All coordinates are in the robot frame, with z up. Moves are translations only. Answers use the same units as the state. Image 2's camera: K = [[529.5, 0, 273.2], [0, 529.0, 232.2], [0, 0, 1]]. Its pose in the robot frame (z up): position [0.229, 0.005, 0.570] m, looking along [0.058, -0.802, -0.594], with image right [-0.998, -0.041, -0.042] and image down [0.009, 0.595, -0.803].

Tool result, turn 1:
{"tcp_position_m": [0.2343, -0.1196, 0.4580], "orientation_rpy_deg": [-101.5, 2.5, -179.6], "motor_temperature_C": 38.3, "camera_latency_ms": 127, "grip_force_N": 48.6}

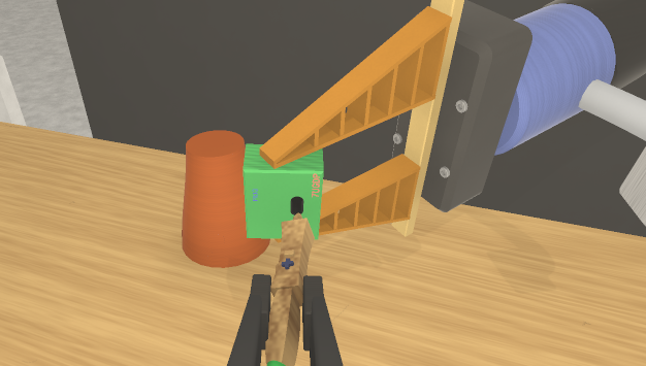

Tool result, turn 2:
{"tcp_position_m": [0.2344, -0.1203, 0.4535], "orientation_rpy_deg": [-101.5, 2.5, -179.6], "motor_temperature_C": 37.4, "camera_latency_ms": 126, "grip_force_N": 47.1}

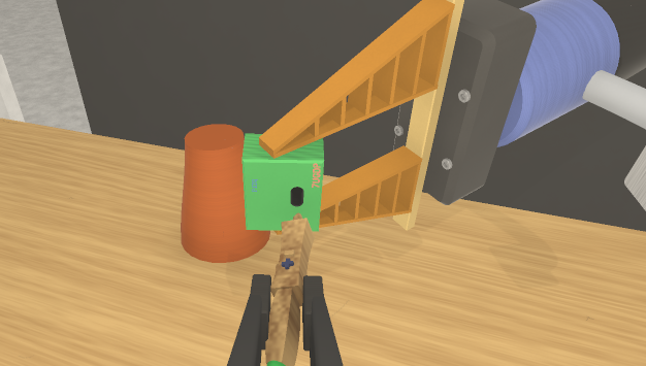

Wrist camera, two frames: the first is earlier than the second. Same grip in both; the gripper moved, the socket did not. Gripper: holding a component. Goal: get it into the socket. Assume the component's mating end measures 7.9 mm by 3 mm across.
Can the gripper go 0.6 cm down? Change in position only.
[0.0000, 0.0000, -0.0060]
